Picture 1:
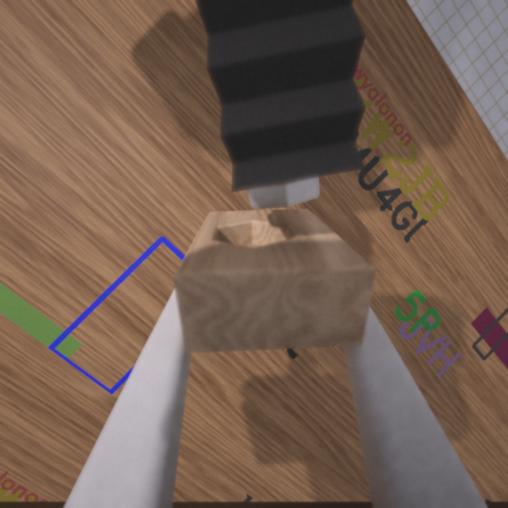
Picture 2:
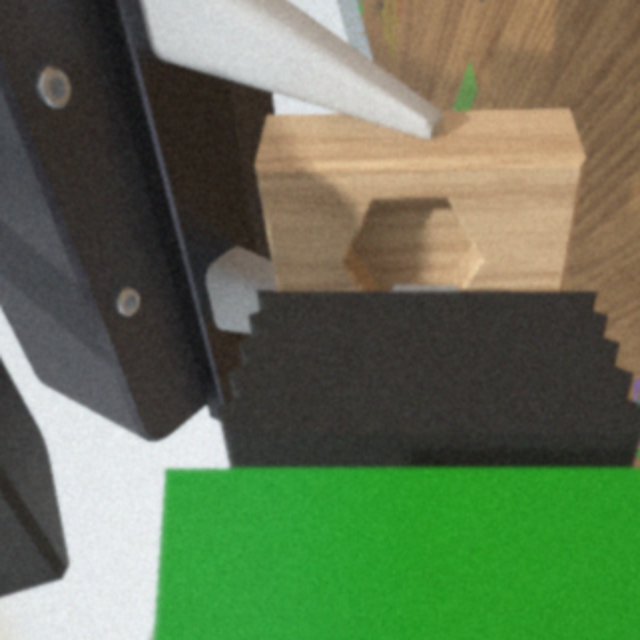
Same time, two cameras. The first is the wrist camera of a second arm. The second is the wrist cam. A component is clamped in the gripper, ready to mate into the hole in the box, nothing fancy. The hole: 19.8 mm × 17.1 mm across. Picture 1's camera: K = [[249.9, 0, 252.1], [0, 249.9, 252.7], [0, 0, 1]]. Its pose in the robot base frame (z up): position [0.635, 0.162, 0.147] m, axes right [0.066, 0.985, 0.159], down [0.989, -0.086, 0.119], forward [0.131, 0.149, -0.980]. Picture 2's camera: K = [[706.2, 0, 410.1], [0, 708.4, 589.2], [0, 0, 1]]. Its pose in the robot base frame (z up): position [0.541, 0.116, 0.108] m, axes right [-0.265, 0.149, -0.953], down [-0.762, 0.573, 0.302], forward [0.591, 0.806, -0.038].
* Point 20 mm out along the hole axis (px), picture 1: [250, 136]
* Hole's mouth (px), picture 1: [253, 231]
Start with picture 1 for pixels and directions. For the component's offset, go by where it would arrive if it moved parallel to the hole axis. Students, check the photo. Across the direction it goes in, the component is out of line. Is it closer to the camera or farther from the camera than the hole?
Farther
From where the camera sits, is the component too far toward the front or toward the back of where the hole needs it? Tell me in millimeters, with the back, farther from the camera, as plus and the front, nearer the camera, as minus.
+2 mm
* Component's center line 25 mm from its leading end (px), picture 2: [429, 427]
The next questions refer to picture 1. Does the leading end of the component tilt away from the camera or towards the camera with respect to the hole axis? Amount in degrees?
1 degree away
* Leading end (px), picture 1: [282, 199]
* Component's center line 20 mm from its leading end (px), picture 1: [270, 99]
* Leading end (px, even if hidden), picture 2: [424, 332]
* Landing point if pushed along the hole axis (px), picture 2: [423, 305]
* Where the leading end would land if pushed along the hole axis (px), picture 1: [282, 228]
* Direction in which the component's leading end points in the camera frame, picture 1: [0.17, 0.91, 0.38]
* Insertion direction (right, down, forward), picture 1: [0.02, 0.93, 0.38]
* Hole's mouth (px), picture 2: [412, 262]
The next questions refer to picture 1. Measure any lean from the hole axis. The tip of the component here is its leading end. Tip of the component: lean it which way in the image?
Left
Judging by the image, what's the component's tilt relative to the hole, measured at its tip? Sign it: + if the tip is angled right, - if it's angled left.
8°
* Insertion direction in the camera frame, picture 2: [-0.01, -0.81, 0.58]
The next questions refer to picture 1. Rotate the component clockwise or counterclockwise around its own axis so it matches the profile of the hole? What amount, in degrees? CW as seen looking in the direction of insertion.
1 degree counterclockwise
